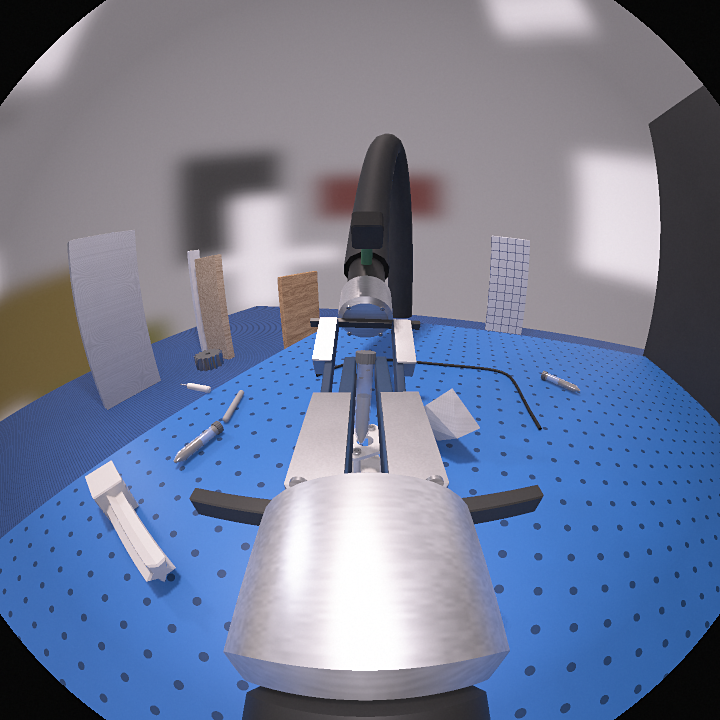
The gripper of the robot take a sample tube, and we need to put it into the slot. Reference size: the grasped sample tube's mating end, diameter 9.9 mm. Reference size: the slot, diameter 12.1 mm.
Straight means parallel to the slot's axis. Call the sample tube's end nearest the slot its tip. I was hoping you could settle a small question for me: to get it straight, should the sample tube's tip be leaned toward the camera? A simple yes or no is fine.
No

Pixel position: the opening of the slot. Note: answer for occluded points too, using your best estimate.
(365, 440)

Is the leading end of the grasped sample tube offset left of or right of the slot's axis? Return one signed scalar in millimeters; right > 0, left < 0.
-2.9

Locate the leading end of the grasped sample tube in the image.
(360, 443)

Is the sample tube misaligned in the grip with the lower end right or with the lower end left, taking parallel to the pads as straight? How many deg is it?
left, 4°

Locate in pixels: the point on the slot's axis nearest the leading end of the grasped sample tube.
(365, 435)

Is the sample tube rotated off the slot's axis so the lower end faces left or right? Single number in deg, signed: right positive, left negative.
-4

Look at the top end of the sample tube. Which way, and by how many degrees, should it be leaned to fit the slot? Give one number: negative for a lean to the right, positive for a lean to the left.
+4°

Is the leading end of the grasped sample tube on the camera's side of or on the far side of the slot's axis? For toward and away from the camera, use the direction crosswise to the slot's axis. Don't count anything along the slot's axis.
camera's side

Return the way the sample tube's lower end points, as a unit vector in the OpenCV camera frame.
[-0.05, 0.98, 0.21]

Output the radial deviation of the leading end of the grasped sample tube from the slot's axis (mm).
9.1 mm
